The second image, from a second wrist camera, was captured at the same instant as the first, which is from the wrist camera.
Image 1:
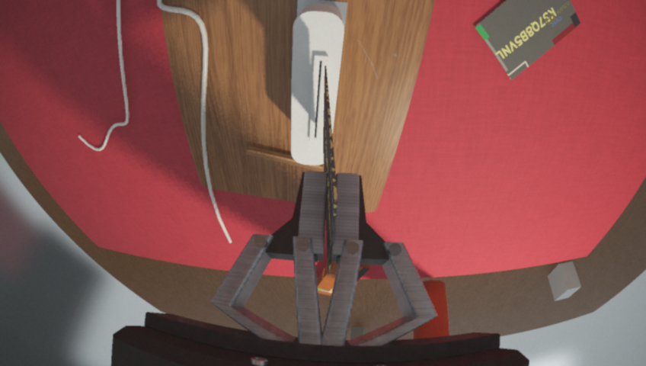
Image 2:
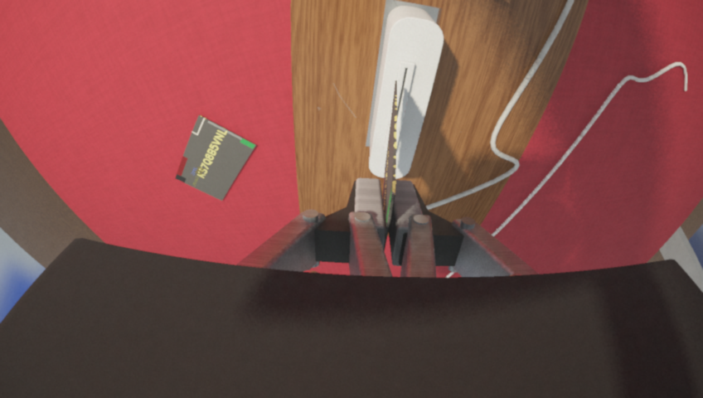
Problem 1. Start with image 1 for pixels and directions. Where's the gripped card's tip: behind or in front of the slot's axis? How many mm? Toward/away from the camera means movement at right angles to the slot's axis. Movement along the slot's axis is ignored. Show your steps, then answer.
Image 1: leading end at (324, 108), slot at (317, 102)
Image 2: leading end at (390, 126), slot at (398, 111)
Let g be the gap along the axis, d the offset away from image 1's camera, and s the offset to the right in image 1
s ≈ 4.3 mm
In image 1 it looks 3.2 mm out along the axis: 0.46 g + 0.89 d - 0.02 s = 3.2
In image 2 it looks 7.9 mm out along the axis: 0.5 g - 0.83 d - 0.24 s = 7.9
Solving: g = 12.9 mm, d = -3.0 mm
Final answer: In front, 3.0 mm
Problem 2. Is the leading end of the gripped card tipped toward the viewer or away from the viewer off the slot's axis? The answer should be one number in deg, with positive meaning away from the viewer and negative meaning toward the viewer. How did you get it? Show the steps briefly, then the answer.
If it were straight, the gripped card would be seen about 29° from end-on
It's seen about 33° from end-on
Its tail end leans 33 - 29 = 4° away from the viewer, so its leading end points toward the viewer
Final answer: -4
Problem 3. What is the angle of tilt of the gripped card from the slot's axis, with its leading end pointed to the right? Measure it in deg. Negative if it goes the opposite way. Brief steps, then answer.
Leading end at (324, 108)
50 mm back along its center line: (327, 172)
If it were straight, that would be at (320, 165)
The difference has a component of 7.9 px to the right
At about 2.33 px/mm, that's 7.9 / 2.33 = 3.4 mm
Its tail end leans asin(3.4 / 50) = 4° that way, so its leading end points to the left
Final answer: -4
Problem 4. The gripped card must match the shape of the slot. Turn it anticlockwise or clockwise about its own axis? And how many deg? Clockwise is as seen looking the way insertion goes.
Clockwise, 3 deg
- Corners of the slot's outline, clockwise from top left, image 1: (319, 62), (321, 62), (316, 136), (314, 136)
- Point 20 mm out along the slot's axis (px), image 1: (315, 118)
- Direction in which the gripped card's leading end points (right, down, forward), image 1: [-0.03, -0.76, 0.65]
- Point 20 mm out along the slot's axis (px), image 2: (400, 130)
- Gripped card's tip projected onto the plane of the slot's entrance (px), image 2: (389, 114)
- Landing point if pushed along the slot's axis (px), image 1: (325, 98)
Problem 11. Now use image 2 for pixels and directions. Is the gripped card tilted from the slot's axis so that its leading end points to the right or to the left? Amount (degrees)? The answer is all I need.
Right, 3 deg
